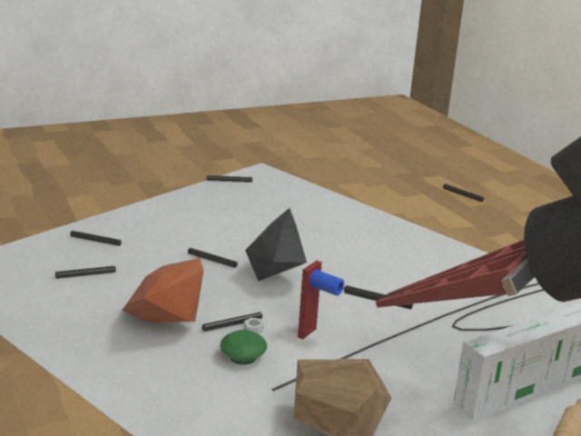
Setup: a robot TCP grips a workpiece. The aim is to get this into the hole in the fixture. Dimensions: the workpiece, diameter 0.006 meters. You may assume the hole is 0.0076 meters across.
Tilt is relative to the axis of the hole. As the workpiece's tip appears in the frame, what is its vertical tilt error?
Tip tilted down
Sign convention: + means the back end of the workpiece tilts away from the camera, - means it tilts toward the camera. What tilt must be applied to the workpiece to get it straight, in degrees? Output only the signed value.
-8
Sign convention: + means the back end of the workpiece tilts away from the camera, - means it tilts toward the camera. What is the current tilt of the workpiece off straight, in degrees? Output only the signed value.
+8
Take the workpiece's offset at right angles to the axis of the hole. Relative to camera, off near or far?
Near
